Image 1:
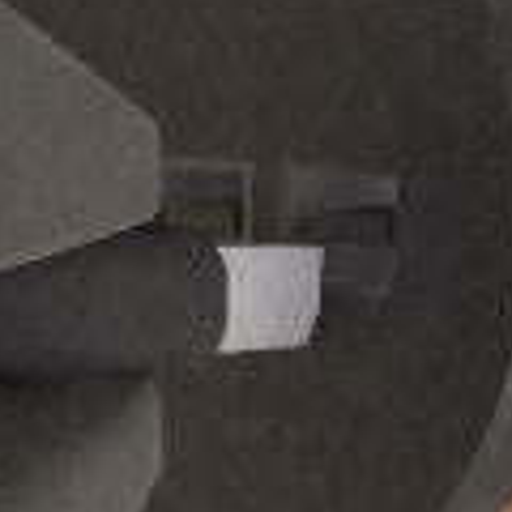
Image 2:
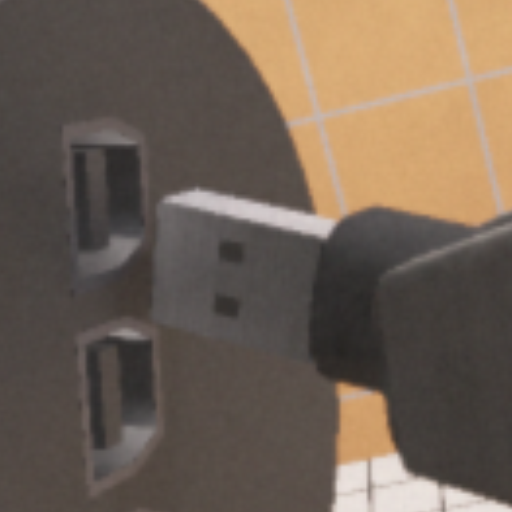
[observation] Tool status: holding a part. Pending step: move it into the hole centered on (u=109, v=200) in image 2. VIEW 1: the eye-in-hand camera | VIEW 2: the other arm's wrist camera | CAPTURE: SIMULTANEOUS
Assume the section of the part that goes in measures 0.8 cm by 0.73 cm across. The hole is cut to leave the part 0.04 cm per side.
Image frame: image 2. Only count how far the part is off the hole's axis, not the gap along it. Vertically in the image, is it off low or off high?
Low
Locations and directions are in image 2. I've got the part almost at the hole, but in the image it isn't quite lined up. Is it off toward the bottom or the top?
bottom
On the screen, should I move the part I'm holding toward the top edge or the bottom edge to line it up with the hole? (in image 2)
top
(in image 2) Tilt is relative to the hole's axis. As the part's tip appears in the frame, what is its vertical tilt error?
Tip tilted up
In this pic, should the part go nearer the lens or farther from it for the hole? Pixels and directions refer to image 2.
Nearer
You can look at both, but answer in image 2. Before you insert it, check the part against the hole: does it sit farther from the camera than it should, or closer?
Farther
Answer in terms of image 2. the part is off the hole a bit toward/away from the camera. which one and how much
away, 5 mm
